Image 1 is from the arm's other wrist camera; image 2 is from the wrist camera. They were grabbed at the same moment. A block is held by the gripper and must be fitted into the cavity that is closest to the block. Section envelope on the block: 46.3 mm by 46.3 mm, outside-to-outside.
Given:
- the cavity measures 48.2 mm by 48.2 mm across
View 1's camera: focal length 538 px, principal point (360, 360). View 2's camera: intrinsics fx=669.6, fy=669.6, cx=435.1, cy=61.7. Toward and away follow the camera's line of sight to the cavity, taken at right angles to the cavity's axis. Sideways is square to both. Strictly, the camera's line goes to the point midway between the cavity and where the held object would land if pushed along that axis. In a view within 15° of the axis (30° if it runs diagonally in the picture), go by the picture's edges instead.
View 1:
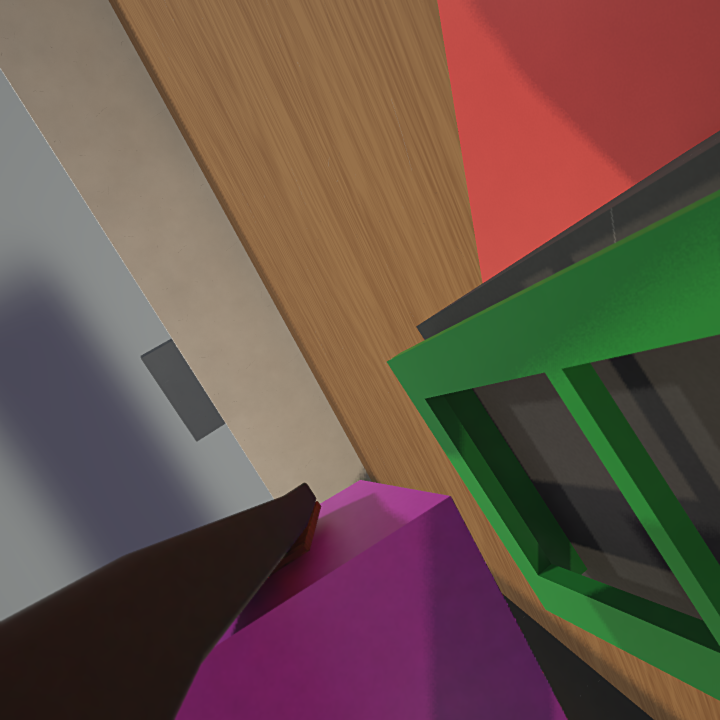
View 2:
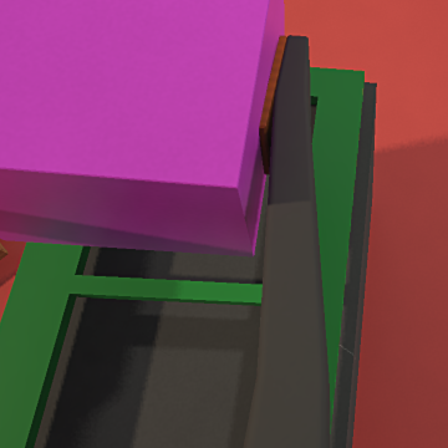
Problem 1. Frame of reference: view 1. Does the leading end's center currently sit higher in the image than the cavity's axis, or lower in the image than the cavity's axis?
Lower
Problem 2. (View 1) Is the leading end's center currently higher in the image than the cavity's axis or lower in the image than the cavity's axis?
Lower
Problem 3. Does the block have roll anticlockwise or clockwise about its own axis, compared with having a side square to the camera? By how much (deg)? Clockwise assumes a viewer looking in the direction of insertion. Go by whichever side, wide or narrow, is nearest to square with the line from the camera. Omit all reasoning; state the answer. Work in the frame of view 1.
Clockwise, 25°
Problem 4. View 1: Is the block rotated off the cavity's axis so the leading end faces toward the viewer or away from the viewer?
Away
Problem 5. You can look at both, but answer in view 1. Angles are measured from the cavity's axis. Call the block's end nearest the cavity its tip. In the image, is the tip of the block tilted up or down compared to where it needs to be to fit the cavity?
down
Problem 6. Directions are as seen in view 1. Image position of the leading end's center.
(457, 604)
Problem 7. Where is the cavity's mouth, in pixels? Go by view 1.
(540, 497)
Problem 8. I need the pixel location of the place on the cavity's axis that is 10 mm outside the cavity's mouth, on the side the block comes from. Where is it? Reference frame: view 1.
(501, 530)
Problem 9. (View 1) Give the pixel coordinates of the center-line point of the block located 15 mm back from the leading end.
(385, 656)
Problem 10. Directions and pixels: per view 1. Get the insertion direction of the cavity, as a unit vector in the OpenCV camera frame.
[0.81, -0.52, 0.28]
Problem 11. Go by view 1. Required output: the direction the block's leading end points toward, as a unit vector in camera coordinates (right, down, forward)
[0.85, -0.43, 0.31]
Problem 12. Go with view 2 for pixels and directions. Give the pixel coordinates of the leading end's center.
(158, 137)
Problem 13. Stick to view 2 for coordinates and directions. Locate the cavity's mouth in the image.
(206, 178)
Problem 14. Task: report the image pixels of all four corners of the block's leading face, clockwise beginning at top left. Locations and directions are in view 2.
(72, 30), (284, 54), (253, 257), (4, 240)
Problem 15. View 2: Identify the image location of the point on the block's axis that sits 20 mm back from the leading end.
(140, 99)
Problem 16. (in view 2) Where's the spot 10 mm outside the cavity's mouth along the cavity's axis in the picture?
(197, 163)
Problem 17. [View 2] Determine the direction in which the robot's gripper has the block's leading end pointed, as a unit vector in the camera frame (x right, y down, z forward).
[-0.19, 0.45, 0.87]
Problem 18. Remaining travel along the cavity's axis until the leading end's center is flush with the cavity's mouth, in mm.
24.1 mm
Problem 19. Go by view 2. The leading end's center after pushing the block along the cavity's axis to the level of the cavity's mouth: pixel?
(185, 176)
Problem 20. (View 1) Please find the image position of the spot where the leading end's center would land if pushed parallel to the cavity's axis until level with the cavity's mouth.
(555, 520)
